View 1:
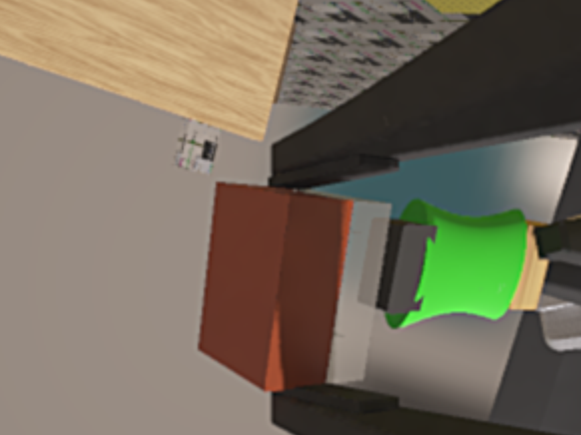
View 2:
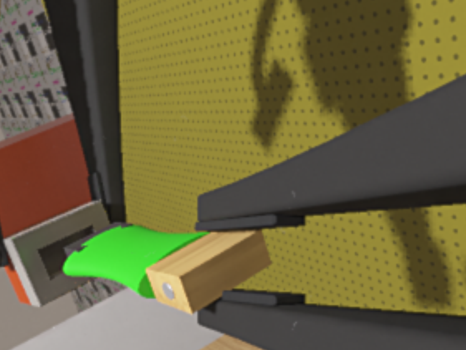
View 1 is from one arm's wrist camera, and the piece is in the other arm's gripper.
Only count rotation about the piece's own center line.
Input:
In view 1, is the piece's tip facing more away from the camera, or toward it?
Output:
Toward
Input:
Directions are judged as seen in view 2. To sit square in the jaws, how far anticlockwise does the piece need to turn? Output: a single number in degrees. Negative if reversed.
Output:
-26
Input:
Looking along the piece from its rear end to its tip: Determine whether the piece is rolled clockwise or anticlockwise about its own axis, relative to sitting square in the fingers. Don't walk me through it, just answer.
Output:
Anticlockwise
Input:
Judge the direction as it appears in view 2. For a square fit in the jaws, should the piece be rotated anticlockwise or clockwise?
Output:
Clockwise
